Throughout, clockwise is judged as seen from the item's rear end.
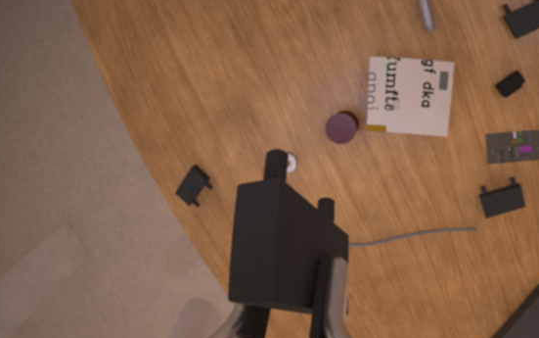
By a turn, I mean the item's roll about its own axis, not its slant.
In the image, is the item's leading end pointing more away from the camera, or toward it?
Away
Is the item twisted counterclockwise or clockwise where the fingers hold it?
Counterclockwise
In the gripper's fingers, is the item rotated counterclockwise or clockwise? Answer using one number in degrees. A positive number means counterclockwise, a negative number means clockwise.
12
